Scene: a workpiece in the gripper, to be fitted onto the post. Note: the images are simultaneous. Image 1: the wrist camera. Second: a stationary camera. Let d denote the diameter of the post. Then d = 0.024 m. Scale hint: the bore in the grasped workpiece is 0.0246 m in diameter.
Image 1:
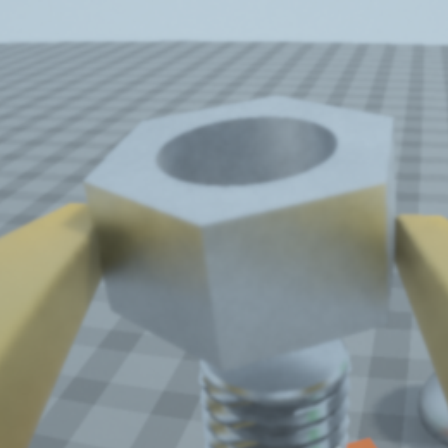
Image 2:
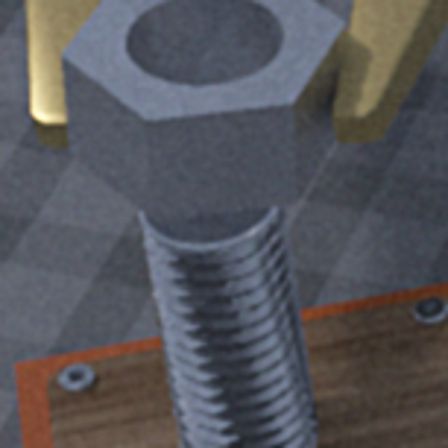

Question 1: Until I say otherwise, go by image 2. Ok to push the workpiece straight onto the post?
Not yet. Swing the workpiece's tail end 4.7° left and 3.0° towards the camera, pivoting on its lower end. Move the workpiece 2 mm left. Then slide it straight on.
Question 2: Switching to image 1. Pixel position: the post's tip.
(274, 351)
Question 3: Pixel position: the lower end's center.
(260, 277)
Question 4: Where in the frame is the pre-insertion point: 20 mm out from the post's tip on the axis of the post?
(271, 233)
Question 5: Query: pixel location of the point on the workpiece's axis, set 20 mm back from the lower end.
(246, 150)
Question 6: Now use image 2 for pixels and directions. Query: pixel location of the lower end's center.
(210, 138)
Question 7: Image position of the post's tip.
(209, 198)
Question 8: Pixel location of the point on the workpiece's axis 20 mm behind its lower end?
(205, 40)
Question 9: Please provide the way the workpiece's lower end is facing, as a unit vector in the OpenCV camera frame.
[-0.09, 0.82, 0.57]
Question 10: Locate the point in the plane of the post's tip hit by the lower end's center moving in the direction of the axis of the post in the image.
(220, 197)
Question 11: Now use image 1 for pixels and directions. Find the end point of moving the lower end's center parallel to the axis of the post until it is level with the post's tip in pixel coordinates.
(262, 351)
